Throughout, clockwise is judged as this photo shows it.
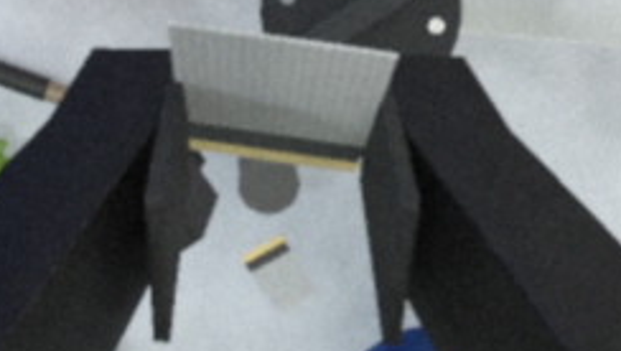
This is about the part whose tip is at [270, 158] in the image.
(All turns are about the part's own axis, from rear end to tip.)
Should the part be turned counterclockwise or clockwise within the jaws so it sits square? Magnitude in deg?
Counterclockwise, 7.3 deg
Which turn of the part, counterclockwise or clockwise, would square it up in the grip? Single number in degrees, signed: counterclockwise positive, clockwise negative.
7.3
